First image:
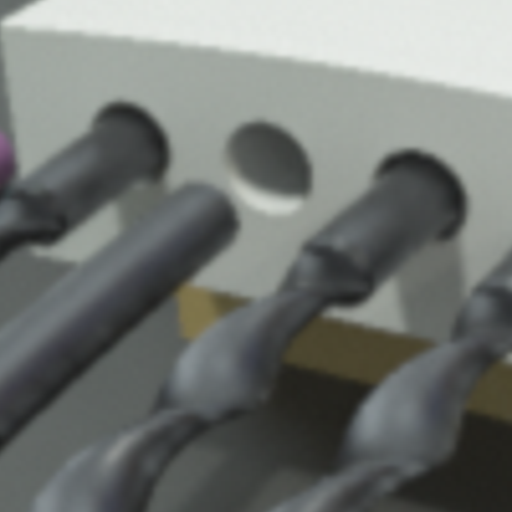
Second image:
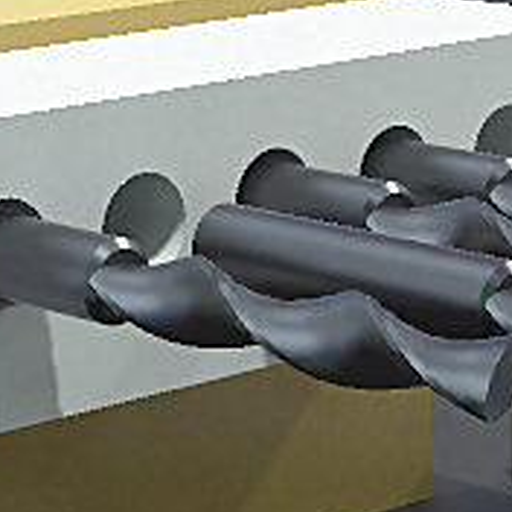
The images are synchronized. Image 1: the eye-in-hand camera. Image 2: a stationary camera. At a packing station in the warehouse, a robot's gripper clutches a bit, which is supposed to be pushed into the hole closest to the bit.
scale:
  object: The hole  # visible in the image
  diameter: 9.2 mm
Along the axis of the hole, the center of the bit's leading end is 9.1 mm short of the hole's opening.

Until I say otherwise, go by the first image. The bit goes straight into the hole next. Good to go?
Yes. It's lined up and straight, so slide it straight in.
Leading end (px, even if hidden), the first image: (209, 213)
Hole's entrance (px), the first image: (267, 167)
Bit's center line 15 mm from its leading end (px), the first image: (102, 300)
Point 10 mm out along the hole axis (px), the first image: (203, 217)
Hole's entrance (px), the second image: (144, 226)
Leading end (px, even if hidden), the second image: (217, 243)
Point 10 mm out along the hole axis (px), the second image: (224, 244)
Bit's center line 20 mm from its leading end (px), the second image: (392, 281)
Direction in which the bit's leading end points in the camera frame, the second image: [-0.66, -0.09, 0.75]
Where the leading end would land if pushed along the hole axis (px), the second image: (144, 227)
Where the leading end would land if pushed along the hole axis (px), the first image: (267, 167)
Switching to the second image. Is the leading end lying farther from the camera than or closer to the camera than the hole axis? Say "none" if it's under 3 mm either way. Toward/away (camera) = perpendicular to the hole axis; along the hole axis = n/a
none
